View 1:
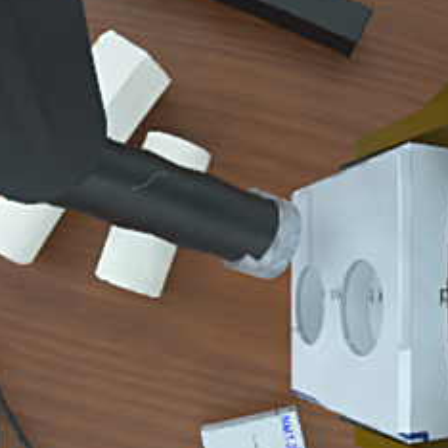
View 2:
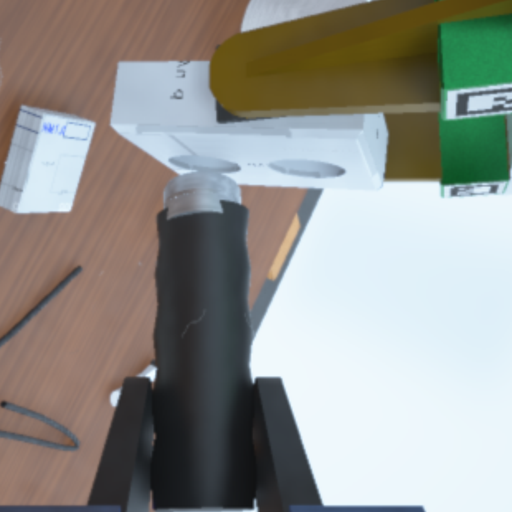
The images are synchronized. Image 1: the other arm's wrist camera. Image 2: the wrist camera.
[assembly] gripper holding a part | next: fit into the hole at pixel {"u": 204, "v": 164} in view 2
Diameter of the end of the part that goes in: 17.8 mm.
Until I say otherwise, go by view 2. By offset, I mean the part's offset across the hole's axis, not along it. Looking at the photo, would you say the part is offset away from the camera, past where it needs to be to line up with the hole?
No
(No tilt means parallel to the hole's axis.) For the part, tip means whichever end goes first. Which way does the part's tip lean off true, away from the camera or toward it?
Away
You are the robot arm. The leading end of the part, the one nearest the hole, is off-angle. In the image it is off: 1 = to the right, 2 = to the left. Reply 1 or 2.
2
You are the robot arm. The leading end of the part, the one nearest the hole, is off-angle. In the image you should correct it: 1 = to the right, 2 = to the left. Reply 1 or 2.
1
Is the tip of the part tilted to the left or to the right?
The tip is tilted to the left.
